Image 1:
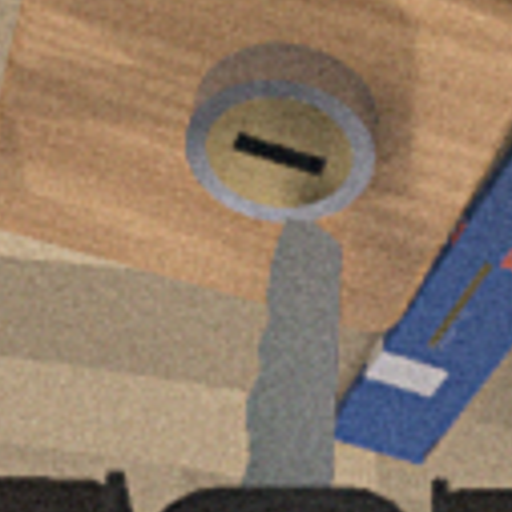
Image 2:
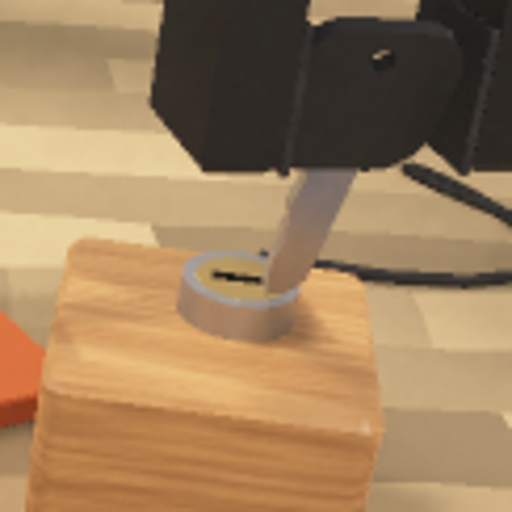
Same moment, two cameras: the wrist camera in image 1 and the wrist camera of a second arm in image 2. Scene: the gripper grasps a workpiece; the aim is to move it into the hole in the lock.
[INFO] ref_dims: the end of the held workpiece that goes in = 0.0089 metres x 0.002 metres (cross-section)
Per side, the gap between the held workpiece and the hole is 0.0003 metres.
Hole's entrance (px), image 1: (279, 154)
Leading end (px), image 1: (300, 223)
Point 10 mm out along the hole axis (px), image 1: (267, 221)
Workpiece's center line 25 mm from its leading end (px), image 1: (286, 458)
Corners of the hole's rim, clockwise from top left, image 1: (238, 131), (328, 159), (319, 176), (231, 149)
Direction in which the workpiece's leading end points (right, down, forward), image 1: [-0.01, -0.87, 0.50]
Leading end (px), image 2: (272, 289)
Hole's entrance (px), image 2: (241, 278)
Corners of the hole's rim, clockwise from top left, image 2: (212, 270), (270, 278), (270, 286), (212, 278)
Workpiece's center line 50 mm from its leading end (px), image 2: (382, 51)
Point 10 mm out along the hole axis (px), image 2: (251, 222)
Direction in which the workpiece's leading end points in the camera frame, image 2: [-0.30, 0.72, 0.63]
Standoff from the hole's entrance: 2.1 mm
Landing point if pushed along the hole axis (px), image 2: (270, 301)
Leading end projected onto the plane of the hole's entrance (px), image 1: (302, 209)
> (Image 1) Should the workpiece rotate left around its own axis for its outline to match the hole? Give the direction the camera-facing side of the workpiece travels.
No
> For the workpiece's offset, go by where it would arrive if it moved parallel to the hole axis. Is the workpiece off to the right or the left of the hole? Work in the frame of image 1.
It's off to the right.
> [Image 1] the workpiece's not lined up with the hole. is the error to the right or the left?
to the right
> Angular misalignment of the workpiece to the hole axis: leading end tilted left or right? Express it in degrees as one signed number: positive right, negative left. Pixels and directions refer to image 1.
-5
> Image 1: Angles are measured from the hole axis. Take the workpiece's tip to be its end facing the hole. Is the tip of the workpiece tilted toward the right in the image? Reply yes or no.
no
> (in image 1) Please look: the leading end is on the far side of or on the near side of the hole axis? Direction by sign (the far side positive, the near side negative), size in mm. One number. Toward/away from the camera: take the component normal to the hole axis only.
7.3
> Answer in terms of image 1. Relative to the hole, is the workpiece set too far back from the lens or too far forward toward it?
Too far back from the lens, 7.3 mm.
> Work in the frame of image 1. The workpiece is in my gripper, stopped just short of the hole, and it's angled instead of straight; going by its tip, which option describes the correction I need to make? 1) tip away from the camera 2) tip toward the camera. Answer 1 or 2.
1
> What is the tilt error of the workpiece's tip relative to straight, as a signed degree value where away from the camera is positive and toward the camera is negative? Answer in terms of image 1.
-20°
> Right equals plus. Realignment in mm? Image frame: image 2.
-5.1 mm
